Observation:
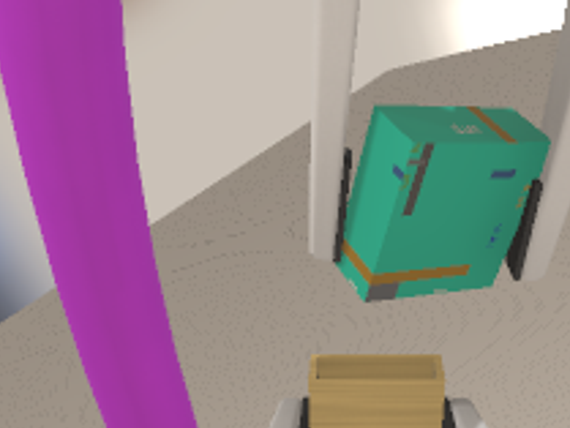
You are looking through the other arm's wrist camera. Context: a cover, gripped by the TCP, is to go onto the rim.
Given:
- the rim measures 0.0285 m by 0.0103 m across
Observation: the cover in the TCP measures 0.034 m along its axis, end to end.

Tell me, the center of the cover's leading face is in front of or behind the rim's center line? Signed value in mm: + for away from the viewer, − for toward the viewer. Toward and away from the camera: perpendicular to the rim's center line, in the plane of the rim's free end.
9.6
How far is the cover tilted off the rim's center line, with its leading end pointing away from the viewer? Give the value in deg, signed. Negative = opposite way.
8
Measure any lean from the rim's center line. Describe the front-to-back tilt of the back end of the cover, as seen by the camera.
Leaning toward the camera
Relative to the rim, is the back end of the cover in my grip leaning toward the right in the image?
Yes
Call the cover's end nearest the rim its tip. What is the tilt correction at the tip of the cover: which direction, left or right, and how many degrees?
Right, 14°
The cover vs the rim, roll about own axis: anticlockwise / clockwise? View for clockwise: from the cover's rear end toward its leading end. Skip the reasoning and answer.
anticlockwise
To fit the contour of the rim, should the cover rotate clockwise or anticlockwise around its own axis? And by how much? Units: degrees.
29° clockwise
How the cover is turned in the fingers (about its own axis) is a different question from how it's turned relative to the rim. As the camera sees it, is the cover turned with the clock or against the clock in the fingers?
against
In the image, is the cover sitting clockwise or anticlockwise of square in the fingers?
anticlockwise
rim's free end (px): [376, 367]
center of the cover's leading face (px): [413, 275]
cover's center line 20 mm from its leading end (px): [442, 192]
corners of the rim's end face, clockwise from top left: [310, 354], [440, 354], [445, 380], [308, 380]
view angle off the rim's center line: 58°
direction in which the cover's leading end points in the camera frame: [-0.24, 0.73, 0.64]
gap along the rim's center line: 17.2 mm
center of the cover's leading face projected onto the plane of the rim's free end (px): [410, 345]
